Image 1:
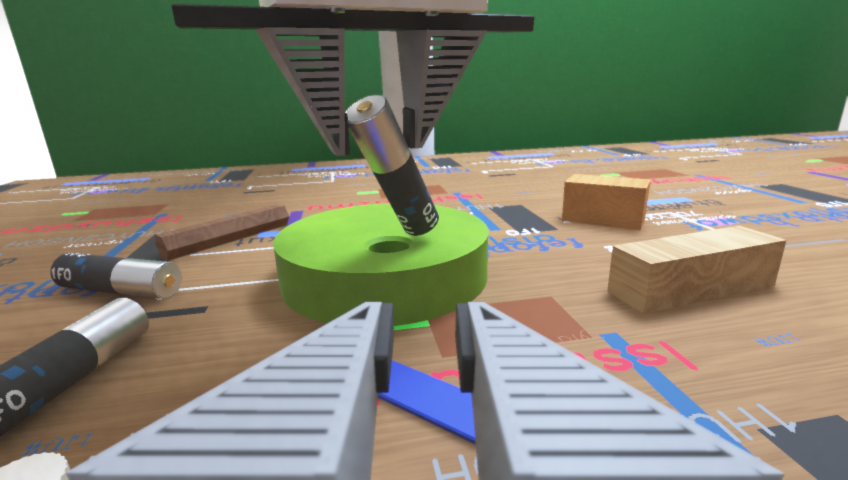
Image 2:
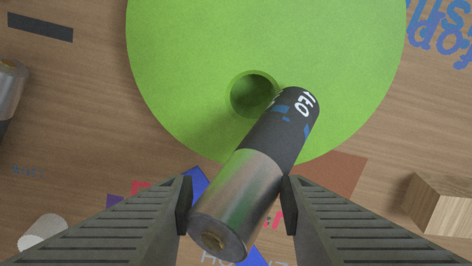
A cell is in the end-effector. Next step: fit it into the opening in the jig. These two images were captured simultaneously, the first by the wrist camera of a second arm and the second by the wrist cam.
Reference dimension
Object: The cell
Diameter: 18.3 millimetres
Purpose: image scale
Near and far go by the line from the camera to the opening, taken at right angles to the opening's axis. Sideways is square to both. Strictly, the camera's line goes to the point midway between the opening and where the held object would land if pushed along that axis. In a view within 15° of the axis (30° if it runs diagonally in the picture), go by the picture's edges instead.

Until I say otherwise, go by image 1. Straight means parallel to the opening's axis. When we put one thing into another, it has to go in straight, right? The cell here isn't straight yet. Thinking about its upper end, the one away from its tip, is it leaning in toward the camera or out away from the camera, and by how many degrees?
In toward the camera, 26 degrees.

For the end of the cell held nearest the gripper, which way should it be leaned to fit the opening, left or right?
right

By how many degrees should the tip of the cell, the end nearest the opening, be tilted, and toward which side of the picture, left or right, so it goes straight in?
19° to the left

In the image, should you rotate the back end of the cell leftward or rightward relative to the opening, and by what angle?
Rightward, 19°

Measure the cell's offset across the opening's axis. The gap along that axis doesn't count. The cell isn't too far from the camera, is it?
Yes, it is.

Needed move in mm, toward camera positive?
5.2 mm

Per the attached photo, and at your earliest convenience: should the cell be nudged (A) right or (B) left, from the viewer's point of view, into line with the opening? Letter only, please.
B

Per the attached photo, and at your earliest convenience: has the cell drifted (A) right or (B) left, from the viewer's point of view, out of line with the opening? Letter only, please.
A

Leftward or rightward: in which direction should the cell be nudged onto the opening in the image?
Leftward
